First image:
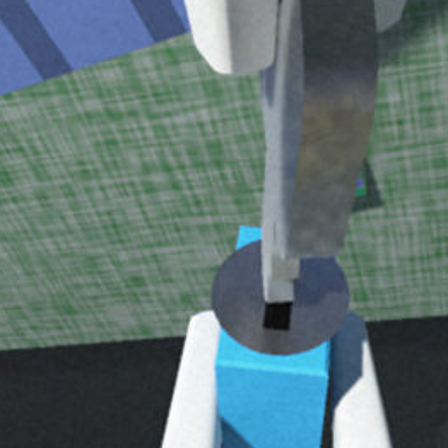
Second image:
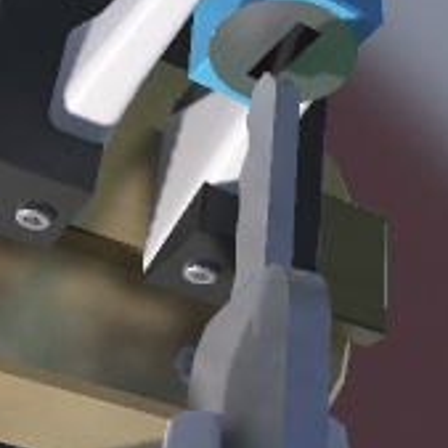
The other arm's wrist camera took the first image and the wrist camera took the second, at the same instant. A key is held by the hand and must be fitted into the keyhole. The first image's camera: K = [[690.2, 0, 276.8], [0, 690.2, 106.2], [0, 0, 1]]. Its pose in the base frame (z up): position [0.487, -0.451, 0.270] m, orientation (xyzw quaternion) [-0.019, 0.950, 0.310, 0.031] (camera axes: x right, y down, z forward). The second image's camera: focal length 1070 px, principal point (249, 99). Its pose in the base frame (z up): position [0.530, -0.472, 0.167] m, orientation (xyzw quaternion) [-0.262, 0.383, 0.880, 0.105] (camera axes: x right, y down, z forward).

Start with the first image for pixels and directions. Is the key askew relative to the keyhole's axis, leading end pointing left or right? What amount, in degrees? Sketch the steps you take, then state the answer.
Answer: Leading end at (275, 285)
30 mm back along its center line: (296, 90)
If it were straight, that would be at (279, 47)
The difference has a component of 17.1 px right
At about 13.96 px/mm, that's 17.1 / 13.96 = 1.2 mm
Its back end leans asin(1.2 / 30) = 2° that way, so its leading end points left
So: 2° left
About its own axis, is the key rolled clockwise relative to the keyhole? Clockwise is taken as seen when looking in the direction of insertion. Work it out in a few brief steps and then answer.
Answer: Across its leading end, its midline runs from (263, 286) to (287, 284)
Matched to the keyhole, that would run from (263, 284) to (287, 287)
So it's rolled about 12° counterclockwise
So: No
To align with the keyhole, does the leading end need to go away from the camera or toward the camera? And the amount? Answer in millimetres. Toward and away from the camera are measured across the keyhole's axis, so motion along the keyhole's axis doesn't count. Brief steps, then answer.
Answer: The first image: leading end at (275, 285), keyhole at (280, 292)
The second image: leading end at (271, 82), keyhole at (282, 54)
Let g be the gap along the axis, d the offset away from the first image's camera, and s the offset to the right in the first image
s ≈ -0.5 mm
In the first image it looks 0.6 mm out along the axis: 0.56 g + 0.83 d = 0.6
In the second image it looks 2.8 mm out along the axis: 0.7 g - 0.61 d + 0.36 s = 2.8
Solving: g = 3.1 mm, d = -1.4 mm
So: 1.4 mm away
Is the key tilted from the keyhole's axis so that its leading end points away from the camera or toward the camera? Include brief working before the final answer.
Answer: Leading end at (275, 285)
30 mm back along its center line: (296, 90)
If it were straight, that would be at (279, 47)
The difference has a component of 38.8 px toward the camera
At about 8.53 px/mm, that's 38.8 / 8.53 = 4.5 mm
Its back end leans asin(4.5 / 30) = 9° that way, so its leading end points away from the camera
So: Away
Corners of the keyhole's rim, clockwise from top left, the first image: (272, 256), (296, 258), (289, 331), (262, 328)
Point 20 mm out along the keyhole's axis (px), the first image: (283, 159)
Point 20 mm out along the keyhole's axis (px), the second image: (281, 217)
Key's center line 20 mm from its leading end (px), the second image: (258, 269)
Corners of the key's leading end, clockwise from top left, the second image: (265, 72), (288, 78), (277, 92), (254, 85)
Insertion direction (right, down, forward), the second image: [0.03, -0.73, 0.68]
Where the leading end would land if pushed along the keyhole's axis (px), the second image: (271, 60)
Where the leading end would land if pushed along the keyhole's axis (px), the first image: (275, 302)
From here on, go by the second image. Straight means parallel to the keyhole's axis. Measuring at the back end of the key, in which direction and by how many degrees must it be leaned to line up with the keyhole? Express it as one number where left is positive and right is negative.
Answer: -2°
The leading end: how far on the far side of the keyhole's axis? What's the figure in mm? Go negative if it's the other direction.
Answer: 0.9
